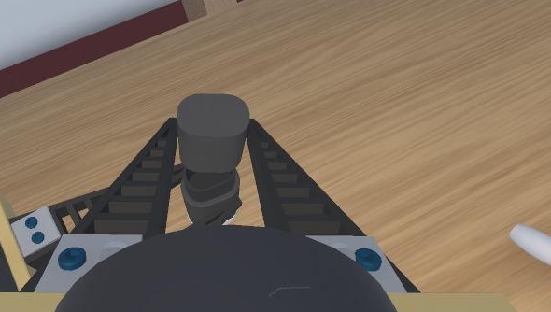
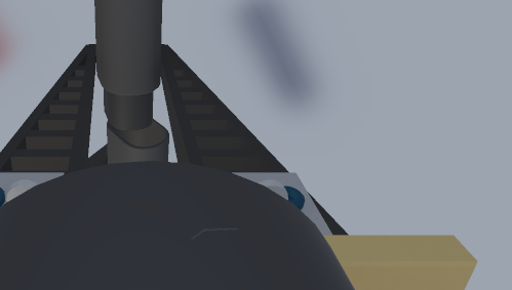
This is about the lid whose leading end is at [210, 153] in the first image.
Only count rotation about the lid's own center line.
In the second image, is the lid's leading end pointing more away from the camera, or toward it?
Toward
